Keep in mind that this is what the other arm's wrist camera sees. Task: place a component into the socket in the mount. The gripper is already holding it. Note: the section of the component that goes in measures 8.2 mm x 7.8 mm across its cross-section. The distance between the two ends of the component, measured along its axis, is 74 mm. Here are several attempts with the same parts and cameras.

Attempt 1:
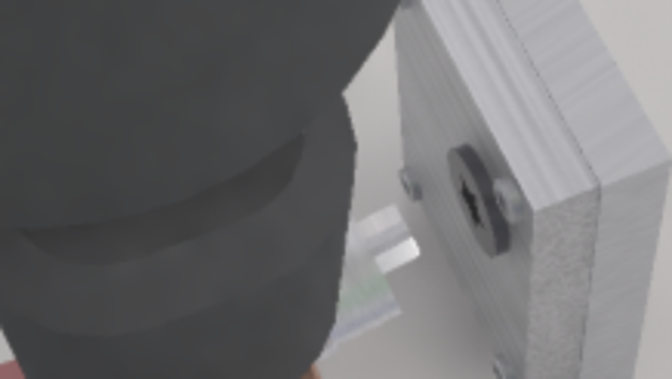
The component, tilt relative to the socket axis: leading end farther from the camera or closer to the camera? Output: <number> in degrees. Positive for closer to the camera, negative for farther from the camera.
6

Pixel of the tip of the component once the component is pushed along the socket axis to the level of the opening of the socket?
(464,206)

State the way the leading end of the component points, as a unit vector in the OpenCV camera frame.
[0.89, -0.46, 0.06]

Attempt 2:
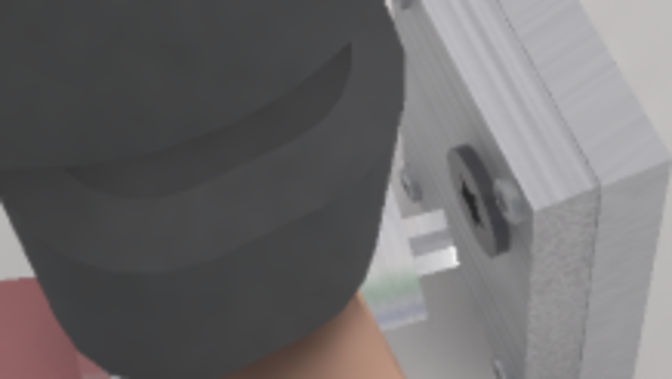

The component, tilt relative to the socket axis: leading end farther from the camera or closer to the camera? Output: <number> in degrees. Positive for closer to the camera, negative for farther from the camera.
4

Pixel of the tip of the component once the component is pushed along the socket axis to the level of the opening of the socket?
(479,225)

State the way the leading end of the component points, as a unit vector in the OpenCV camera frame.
[0.97, -0.24, 0.07]

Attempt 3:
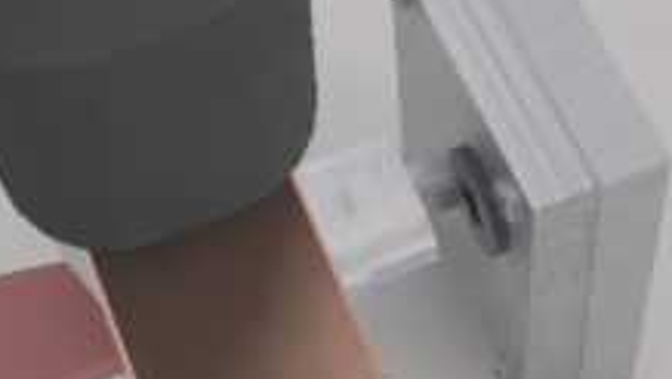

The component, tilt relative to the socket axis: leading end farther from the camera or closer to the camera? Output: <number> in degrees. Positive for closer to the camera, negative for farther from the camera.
0

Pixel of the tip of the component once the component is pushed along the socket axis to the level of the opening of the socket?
(451,179)

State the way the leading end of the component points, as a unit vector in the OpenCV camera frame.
[0.93, -0.35, 0.15]

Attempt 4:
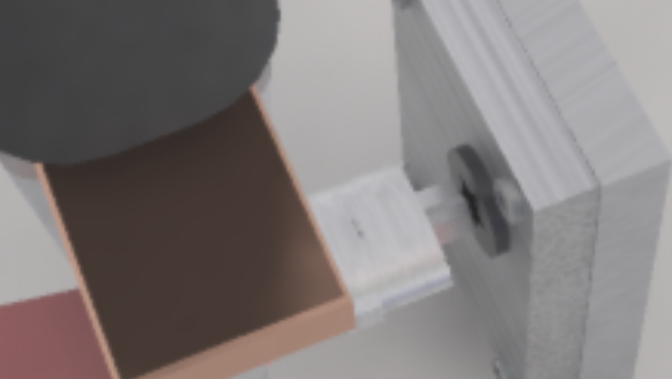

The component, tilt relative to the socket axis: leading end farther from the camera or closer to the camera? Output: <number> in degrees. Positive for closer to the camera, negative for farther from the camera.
0

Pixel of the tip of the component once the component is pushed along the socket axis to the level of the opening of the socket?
(471,203)

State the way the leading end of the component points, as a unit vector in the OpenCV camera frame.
[0.93, -0.35, 0.15]

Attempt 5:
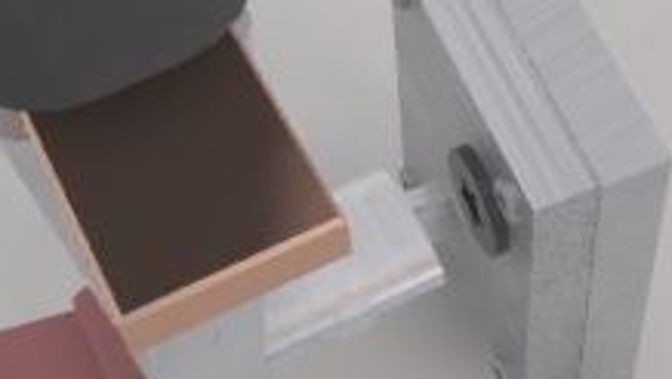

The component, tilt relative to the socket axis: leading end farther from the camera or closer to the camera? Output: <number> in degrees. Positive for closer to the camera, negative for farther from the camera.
-2

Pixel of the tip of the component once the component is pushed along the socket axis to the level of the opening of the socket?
(467,198)

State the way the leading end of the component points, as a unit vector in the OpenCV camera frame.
[0.90, -0.40, 0.19]

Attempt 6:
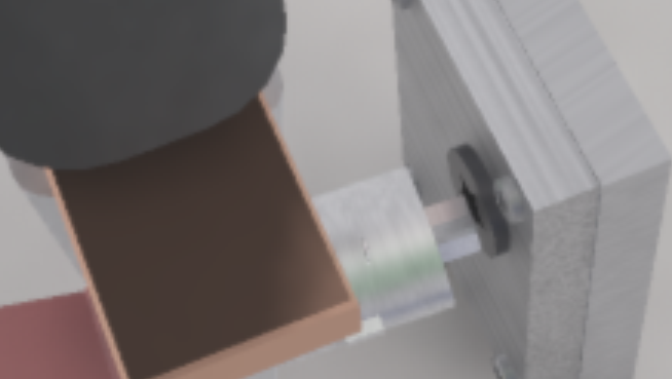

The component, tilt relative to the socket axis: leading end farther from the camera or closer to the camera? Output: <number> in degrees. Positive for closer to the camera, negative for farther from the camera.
4

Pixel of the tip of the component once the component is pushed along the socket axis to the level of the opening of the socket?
(478,218)

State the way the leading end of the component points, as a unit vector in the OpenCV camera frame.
[0.95, -0.32, 0.07]

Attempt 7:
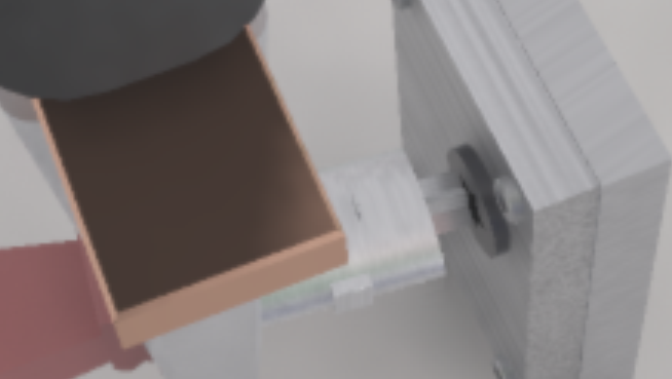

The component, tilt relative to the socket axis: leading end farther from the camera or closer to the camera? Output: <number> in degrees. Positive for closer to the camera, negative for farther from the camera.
1

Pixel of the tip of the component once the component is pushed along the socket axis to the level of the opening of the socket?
(467,197)

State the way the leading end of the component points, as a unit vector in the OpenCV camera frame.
[0.96, -0.25, 0.13]

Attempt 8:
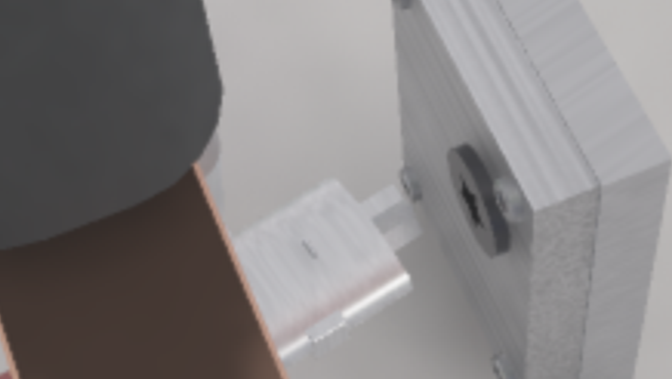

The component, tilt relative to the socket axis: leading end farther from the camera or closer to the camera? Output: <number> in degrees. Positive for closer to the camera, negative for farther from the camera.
-5

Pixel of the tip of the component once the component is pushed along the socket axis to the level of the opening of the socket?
(465,187)

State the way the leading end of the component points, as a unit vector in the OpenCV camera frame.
[0.84, -0.49, 0.24]
